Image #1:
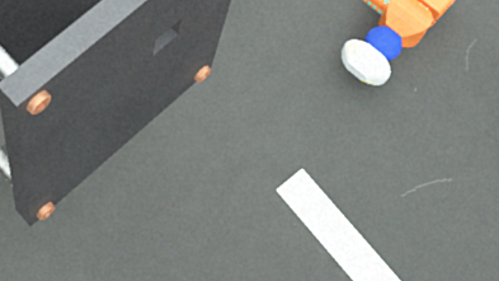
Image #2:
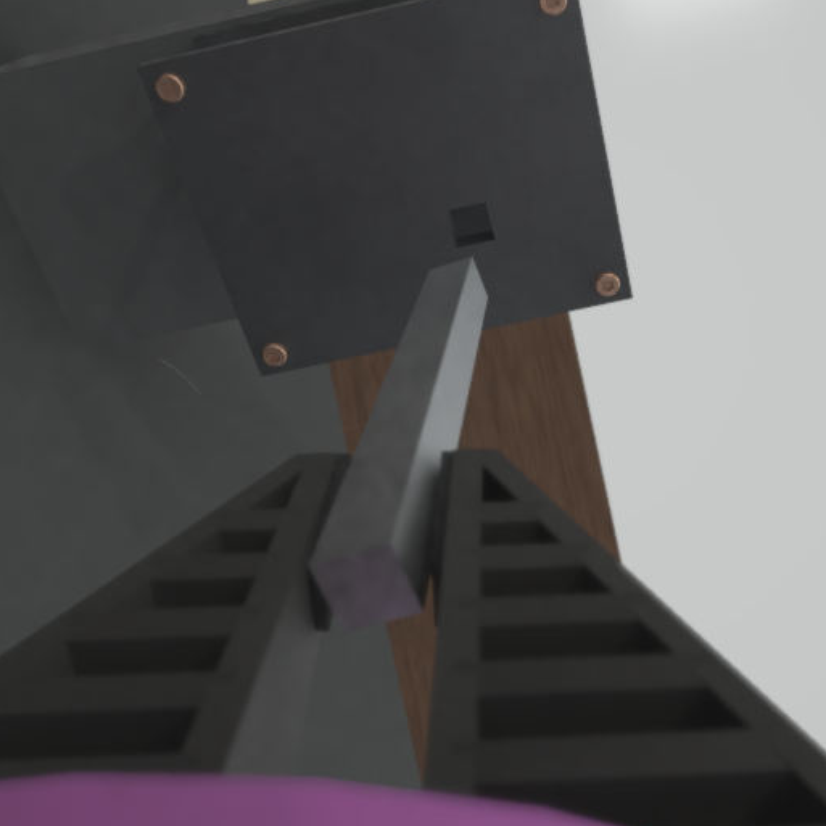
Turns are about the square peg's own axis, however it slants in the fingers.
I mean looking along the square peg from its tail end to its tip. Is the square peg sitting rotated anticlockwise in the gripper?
Yes

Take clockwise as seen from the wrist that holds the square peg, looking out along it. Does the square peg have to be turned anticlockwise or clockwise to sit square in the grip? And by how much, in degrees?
Clockwise, 18.6 degrees
